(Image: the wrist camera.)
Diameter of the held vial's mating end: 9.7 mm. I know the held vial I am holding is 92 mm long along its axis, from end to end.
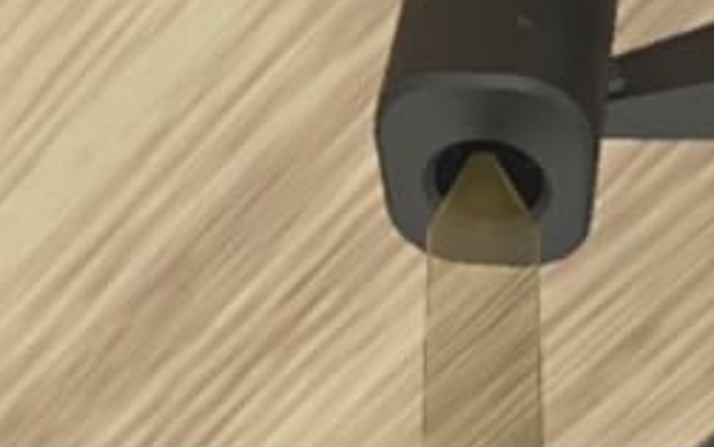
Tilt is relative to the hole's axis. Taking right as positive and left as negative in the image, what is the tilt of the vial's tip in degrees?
-8°

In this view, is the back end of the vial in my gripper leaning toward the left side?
No

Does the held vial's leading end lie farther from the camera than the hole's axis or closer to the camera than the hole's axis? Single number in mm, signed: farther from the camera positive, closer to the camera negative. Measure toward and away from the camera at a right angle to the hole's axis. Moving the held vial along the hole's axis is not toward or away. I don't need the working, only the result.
-5.1

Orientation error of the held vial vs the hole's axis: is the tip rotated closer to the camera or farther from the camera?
closer

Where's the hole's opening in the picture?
[486, 188]

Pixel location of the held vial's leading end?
[482, 161]

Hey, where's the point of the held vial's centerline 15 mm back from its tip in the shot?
[482, 294]

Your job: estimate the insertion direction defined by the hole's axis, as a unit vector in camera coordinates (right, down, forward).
[0.13, -0.85, 0.51]

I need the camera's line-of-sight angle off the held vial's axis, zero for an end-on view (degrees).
47

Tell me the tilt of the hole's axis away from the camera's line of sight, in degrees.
45

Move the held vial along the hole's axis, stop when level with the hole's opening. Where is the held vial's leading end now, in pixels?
[485, 147]

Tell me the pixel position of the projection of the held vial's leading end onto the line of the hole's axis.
[484, 202]

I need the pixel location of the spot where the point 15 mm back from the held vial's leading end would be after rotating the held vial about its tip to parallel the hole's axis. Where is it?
[459, 287]
